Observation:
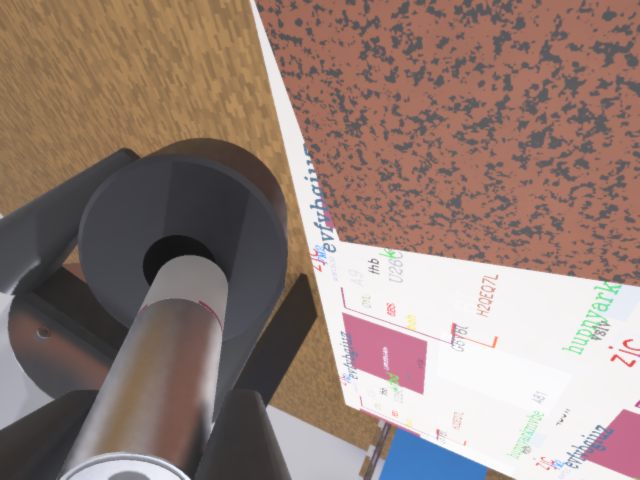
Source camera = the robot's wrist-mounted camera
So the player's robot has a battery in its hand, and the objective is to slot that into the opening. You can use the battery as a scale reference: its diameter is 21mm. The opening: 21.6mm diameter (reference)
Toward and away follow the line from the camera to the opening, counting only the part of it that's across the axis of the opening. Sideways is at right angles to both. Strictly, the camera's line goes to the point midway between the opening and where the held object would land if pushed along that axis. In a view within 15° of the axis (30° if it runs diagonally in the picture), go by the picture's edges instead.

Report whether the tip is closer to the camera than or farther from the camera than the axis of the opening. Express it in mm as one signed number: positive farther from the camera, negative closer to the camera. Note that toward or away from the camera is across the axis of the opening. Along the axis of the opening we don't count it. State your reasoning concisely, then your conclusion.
Tip at (191, 287), opening at (180, 269)
Gap along the axis ≈ 2.6 mm
Pushed straight in, it lands at (193, 284)
Its miss has a component of 7.5 px farther from the camera
Scale that way ≈ 3.07 px/mm
Offset = 7.5 / 3.07 = 2.4 mm
So: 2.4
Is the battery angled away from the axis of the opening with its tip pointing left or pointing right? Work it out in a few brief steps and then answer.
Tip at (191, 287)
50 mm back along its center line: (155, 410)
If it were straight, that would be at (135, 406)
The difference has a component of 19.7 px right
At about 5.52 px/mm, that's 19.7 / 5.52 = 3.6 mm
Its back end leans asin(3.6 / 50) = 4° that way, so its tip points left
So: left
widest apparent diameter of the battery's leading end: 74 px
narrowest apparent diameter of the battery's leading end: 64 px
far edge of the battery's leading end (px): (176, 316)
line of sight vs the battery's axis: 28°
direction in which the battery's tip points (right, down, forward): [-0.13, -0.34, 0.93]
